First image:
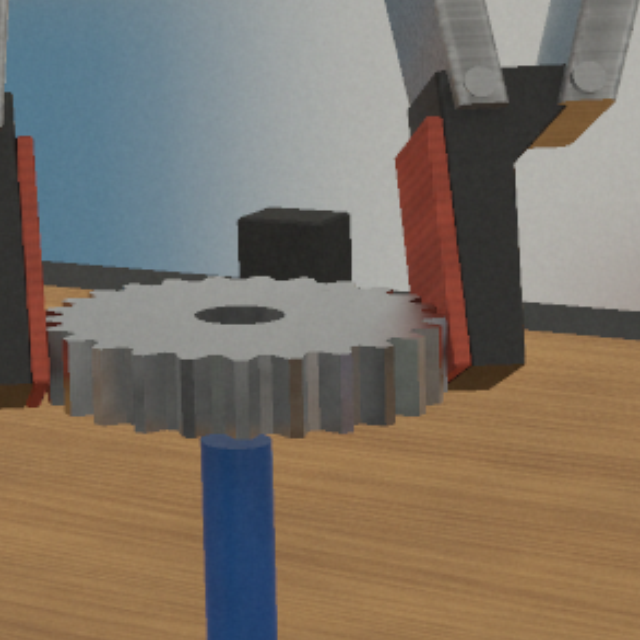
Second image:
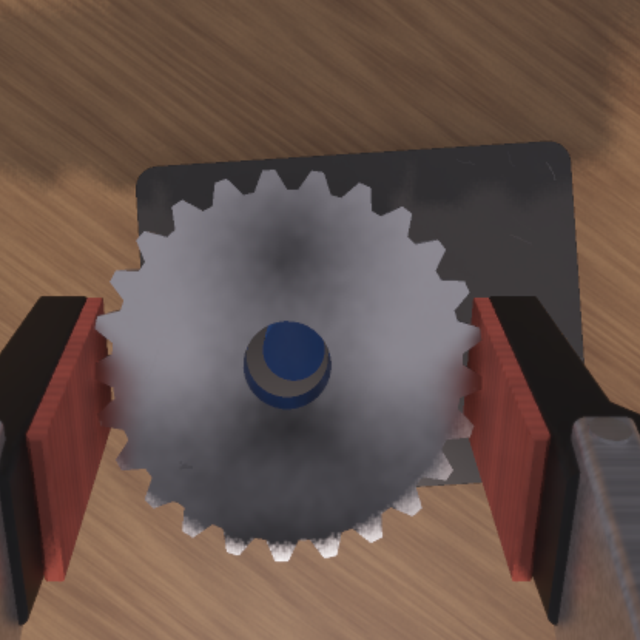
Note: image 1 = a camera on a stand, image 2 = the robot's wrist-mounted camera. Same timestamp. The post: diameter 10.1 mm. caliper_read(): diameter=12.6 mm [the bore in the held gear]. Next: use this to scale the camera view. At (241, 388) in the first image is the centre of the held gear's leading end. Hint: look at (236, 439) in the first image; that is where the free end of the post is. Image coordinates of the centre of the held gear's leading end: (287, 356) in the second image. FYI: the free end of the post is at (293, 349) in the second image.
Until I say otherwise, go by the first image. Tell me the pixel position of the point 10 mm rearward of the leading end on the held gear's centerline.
(239, 319)
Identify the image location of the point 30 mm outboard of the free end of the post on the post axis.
(229, 232)
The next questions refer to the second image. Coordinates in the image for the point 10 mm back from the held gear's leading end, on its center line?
(287, 364)
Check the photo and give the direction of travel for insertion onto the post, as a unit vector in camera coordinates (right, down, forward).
[0.00, 0.01, 1.00]
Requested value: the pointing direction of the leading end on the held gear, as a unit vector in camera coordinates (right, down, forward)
[0.00, 0.01, 1.00]
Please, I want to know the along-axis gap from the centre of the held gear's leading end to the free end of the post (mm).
7.4 mm
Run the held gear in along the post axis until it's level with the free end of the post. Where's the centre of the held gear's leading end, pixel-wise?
(287, 350)
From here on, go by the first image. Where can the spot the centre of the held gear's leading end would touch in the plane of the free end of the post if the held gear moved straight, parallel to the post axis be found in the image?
(243, 439)
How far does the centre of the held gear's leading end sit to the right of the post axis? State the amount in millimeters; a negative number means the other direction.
1.0
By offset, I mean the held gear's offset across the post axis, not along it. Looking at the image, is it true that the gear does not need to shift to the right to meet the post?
Yes
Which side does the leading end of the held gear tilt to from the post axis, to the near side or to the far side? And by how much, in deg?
0°
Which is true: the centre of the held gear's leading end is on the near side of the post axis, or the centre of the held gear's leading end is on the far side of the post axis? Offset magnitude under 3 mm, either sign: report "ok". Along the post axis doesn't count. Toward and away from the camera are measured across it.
ok
